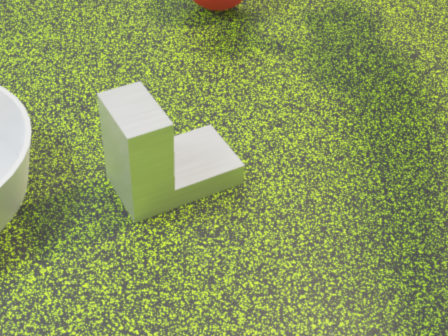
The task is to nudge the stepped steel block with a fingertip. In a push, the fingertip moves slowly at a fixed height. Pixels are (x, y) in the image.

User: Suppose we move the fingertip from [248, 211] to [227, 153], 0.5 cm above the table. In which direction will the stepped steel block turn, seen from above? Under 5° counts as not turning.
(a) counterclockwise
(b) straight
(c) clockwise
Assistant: a
